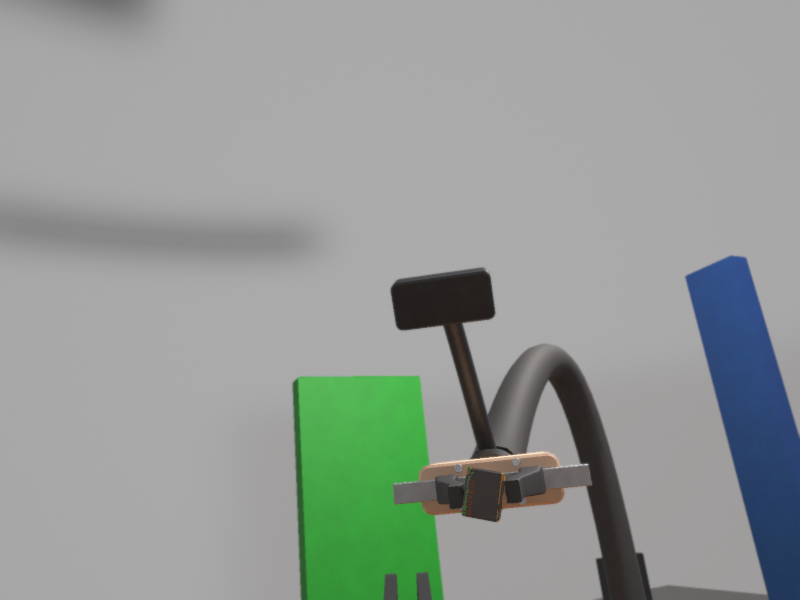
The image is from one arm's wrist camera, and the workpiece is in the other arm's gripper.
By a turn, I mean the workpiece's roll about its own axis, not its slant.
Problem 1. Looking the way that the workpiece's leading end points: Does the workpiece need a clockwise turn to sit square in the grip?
yes
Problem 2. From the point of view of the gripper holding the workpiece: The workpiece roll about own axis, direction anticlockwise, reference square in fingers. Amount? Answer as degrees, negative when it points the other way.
15
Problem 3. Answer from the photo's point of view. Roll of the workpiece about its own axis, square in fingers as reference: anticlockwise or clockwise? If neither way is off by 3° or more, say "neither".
clockwise
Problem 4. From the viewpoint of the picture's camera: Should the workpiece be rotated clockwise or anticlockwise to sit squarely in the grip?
anticlockwise
